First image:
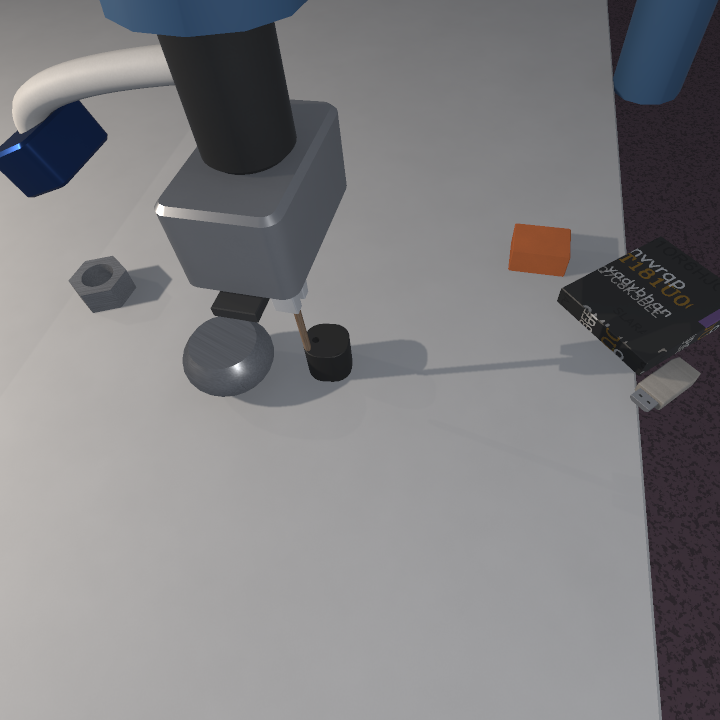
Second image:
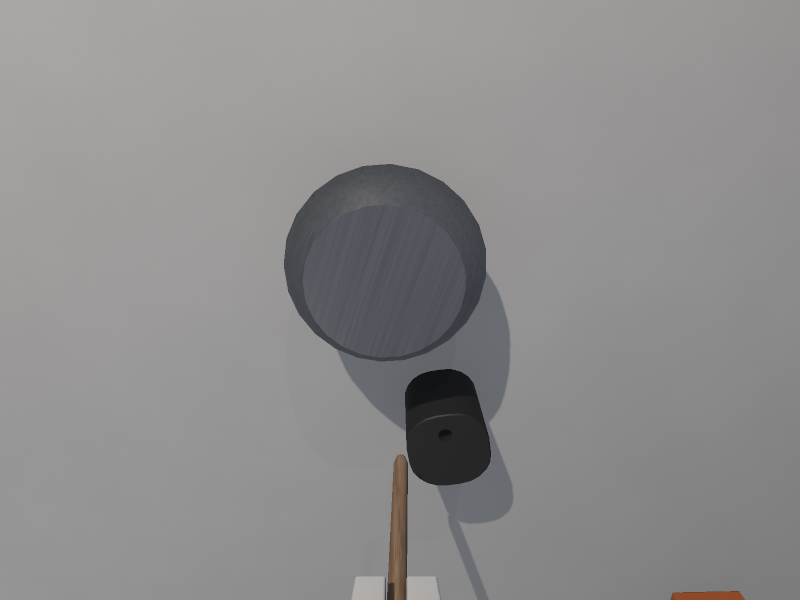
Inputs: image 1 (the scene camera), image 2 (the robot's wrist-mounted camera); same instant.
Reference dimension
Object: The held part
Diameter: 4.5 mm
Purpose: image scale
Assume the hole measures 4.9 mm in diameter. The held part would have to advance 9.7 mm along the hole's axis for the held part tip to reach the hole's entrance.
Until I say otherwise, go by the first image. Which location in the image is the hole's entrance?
(315, 339)

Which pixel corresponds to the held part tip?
(308, 349)

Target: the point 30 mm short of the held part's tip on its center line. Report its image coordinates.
(299, 319)

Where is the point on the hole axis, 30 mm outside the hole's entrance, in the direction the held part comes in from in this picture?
(309, 310)

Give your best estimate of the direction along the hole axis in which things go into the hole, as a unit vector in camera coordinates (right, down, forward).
[0.06, 0.58, 0.81]

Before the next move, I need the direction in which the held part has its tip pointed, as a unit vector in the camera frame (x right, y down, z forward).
[0.09, 0.56, 0.82]

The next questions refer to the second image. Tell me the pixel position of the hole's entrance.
(445, 435)

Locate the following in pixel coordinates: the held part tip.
(400, 457)

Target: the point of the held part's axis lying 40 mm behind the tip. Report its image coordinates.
(397, 572)

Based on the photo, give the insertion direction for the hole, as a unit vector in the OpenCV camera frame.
[0.00, -0.38, 0.93]

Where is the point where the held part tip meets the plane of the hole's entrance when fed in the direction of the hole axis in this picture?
(400, 437)

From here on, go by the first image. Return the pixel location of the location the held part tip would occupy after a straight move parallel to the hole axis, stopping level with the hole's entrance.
(310, 358)

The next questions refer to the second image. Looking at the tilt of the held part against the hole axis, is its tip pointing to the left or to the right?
Right

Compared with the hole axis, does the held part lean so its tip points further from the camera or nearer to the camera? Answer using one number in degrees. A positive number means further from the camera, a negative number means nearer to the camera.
1

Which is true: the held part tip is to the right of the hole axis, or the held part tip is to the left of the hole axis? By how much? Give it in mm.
Left, 15.1 mm

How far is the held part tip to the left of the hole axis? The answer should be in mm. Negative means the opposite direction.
15.1

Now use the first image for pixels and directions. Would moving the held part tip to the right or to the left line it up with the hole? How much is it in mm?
Right, 6.1 mm

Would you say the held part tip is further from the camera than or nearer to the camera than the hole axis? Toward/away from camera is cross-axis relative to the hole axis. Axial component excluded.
Nearer
